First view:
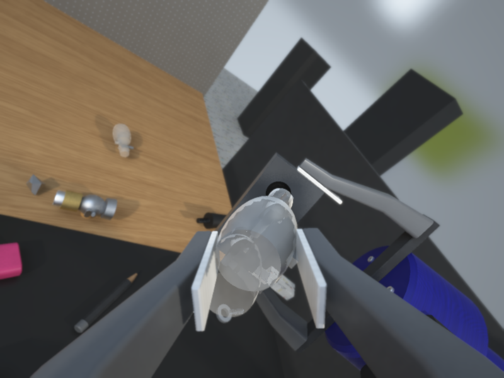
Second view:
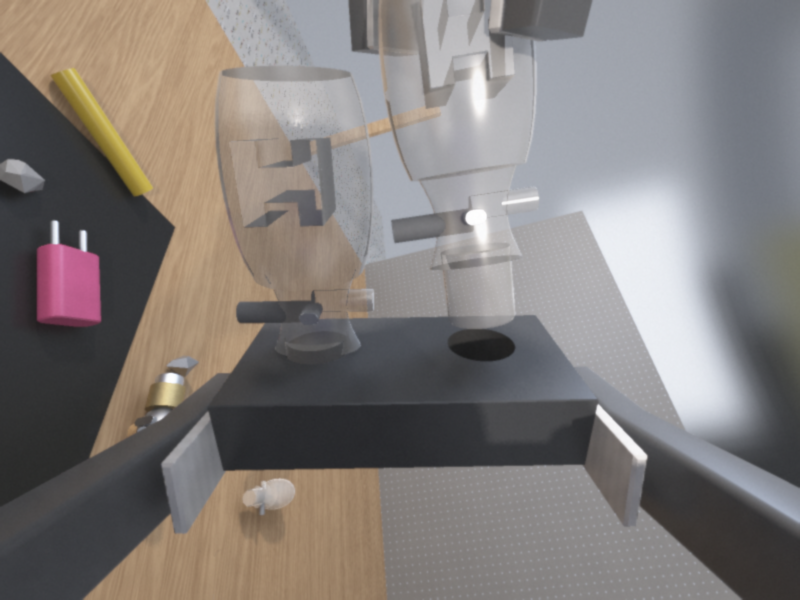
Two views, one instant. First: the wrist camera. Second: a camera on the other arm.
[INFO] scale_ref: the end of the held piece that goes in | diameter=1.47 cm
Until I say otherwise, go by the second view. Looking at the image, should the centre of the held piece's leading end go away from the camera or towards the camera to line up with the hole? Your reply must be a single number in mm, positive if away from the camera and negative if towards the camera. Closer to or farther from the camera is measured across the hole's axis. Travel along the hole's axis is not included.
2
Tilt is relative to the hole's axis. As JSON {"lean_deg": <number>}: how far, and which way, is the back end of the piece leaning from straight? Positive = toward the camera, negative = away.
{"lean_deg": -7}
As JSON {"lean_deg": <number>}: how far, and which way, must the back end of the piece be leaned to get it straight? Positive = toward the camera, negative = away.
{"lean_deg": 7}
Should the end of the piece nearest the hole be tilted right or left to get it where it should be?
left
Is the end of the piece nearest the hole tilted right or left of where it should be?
right
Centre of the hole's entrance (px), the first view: [278, 193]
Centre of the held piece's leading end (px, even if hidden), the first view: [280, 199]
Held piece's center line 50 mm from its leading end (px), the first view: [260, 236]
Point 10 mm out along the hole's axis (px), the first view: [278, 198]
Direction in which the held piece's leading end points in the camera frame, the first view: [0.27, -0.26, 0.93]
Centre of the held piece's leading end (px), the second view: [481, 318]
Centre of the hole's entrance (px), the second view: [480, 343]
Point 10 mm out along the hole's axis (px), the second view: [483, 304]
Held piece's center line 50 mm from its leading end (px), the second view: [456, 74]
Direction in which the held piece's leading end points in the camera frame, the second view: [0.14, 0.96, 0.24]
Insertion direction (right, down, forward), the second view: [0.02, 0.92, 0.39]
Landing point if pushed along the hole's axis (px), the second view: [479, 347]
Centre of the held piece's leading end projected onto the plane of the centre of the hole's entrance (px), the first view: [280, 196]
